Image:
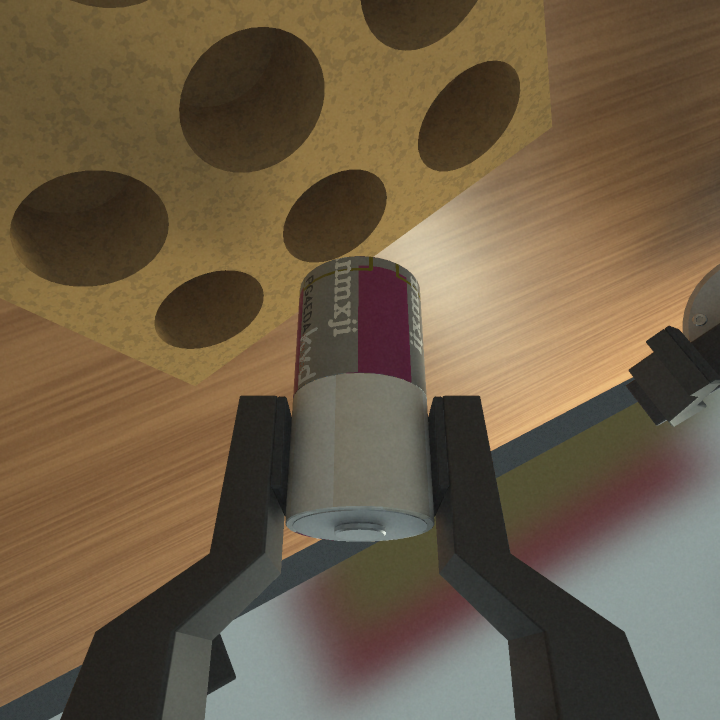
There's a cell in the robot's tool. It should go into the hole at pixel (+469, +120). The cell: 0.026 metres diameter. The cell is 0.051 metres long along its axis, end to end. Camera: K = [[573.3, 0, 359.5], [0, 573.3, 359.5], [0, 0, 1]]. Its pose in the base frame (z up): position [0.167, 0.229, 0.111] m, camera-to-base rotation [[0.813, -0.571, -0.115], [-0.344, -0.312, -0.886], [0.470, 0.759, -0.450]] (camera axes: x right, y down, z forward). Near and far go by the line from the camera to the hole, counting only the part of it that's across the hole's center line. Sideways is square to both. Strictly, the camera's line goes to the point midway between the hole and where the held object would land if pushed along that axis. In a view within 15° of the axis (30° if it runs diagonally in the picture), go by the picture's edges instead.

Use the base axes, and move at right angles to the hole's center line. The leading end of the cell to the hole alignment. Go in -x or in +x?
+x
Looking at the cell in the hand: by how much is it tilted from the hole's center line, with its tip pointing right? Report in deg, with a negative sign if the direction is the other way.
25
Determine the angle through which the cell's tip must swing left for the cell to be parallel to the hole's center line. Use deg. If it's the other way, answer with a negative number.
25
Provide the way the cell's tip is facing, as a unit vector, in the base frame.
[0.44, -0.16, -0.88]
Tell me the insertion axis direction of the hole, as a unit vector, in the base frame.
[0.00, 0.00, -1.00]
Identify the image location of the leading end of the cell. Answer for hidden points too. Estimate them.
[360, 293]
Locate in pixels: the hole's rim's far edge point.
[485, 152]
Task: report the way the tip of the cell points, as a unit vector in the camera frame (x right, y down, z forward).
[0.00, -0.87, 0.48]
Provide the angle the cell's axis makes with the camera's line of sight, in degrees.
54
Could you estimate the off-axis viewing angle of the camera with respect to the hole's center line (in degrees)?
52
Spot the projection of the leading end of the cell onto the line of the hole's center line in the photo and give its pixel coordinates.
[524, 176]
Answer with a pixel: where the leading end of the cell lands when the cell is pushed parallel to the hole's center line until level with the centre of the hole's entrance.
[318, 230]
